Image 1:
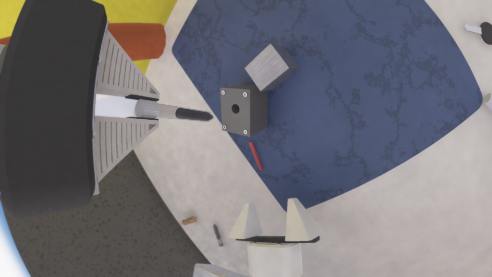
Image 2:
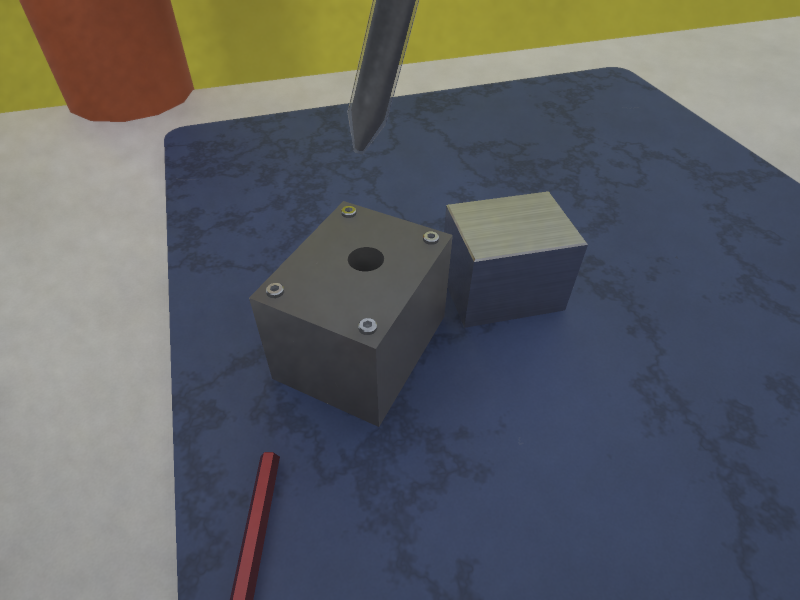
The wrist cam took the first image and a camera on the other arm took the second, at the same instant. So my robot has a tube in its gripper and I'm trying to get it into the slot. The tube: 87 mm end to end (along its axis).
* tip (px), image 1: (212, 117)
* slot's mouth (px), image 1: (235, 108)
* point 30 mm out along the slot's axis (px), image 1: (218, 114)
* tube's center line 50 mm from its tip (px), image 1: (177, 112)
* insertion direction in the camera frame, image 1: [0.56, -0.32, 0.76]
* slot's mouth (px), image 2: (365, 258)
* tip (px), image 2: (358, 152)
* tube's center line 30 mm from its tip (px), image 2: (388, 29)
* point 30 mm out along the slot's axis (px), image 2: (361, 177)
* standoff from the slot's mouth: 38.2 mm
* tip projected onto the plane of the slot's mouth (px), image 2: (364, 260)
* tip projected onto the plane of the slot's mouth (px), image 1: (235, 109)

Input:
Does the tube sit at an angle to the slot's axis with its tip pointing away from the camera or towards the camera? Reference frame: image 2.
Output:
towards

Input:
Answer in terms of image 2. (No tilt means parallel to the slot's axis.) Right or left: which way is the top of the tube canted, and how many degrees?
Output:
Right, 17 degrees

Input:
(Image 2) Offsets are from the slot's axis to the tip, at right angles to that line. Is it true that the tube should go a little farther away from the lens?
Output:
Yes

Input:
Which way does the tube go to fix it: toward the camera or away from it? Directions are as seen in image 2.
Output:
Away from the camera, 0.8 mm.

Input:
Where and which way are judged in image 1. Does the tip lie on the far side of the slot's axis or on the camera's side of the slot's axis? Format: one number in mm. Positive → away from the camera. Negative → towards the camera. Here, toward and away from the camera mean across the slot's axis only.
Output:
+0.4
